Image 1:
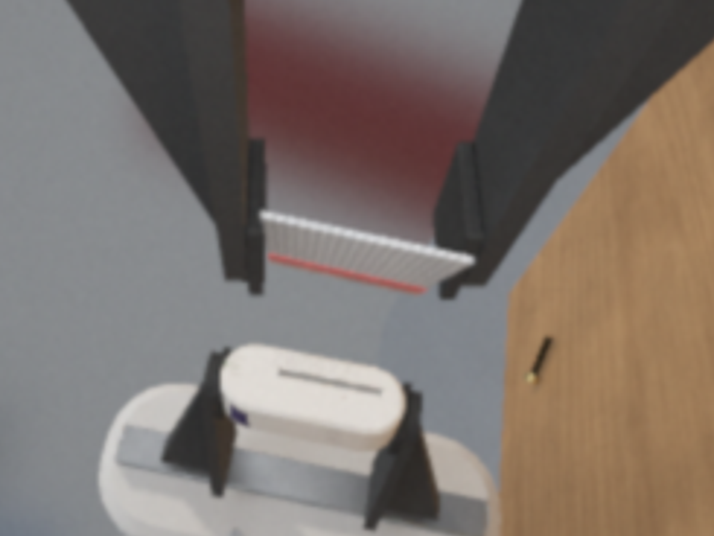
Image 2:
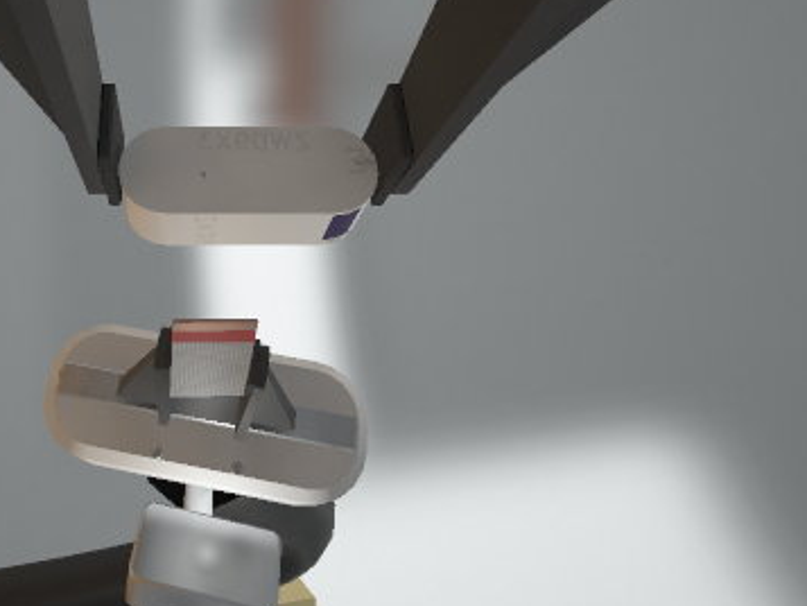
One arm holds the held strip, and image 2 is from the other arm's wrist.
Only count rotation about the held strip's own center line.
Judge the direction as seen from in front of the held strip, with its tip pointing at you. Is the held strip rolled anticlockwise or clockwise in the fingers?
Anticlockwise
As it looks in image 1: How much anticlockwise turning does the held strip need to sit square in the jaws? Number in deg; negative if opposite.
+12
